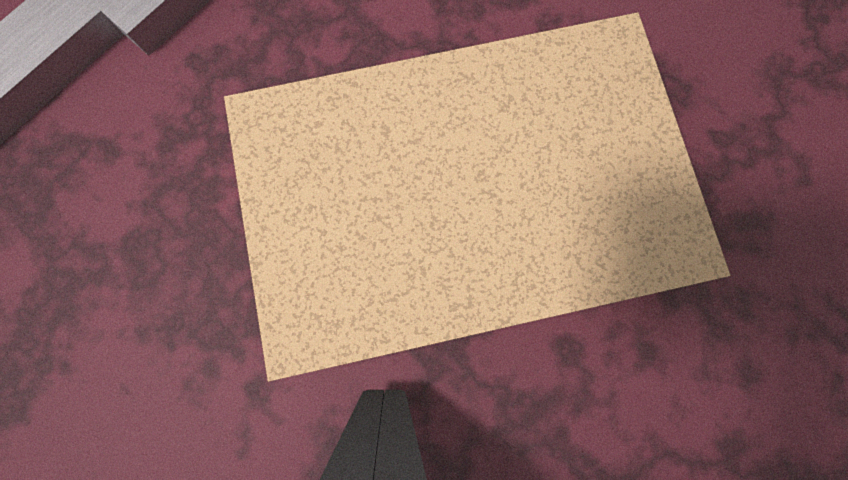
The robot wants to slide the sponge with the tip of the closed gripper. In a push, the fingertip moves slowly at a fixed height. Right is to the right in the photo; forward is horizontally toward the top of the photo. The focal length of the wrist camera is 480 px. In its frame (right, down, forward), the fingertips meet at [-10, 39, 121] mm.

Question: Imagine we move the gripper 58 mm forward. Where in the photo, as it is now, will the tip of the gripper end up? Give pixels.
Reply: [387, 176]

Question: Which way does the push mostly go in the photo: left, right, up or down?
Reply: up

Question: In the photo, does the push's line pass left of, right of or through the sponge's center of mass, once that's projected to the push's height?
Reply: Left of it

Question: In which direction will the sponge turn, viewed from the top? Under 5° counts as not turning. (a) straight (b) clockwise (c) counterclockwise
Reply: b

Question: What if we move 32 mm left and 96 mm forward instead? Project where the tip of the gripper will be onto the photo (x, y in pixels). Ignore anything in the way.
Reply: [279, 49]
